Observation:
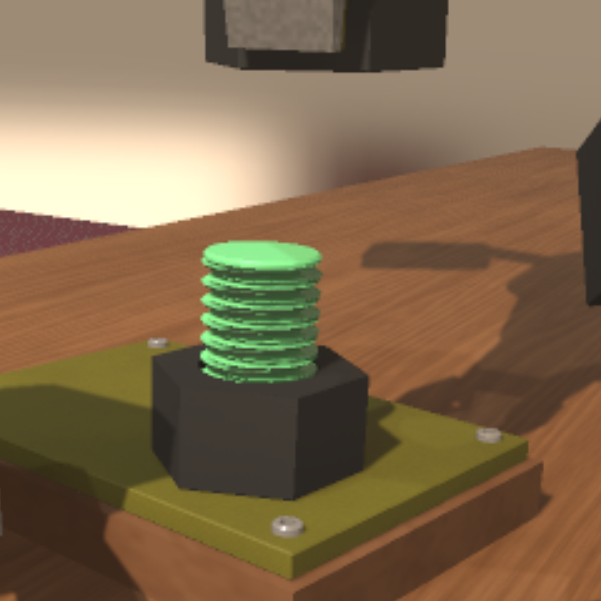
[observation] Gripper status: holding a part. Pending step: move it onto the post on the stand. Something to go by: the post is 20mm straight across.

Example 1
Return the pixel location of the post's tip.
(263, 250)
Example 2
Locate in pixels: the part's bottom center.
(322, 64)
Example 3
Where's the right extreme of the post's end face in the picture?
(318, 253)
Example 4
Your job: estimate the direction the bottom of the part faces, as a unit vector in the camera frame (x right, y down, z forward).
[-0.01, 0.94, 0.33]
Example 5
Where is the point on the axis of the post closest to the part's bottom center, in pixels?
(269, 62)
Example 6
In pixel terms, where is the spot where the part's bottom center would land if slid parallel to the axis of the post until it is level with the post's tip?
(313, 255)
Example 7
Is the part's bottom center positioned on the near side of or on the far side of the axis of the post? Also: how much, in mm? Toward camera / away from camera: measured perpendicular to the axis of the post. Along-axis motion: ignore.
Can't tell exactly from this view: probably between 9.0 mm to the near side and 1.0 mm to the far side. A closer look or another angle would help.
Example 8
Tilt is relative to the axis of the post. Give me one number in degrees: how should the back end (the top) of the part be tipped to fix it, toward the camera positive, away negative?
-2°
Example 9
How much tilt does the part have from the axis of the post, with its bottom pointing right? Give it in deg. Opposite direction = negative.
2
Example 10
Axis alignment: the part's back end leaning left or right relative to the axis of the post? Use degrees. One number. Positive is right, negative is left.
-2
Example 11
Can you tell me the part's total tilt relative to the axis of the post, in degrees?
3°
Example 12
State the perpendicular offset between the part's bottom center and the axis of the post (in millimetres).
8.3 mm
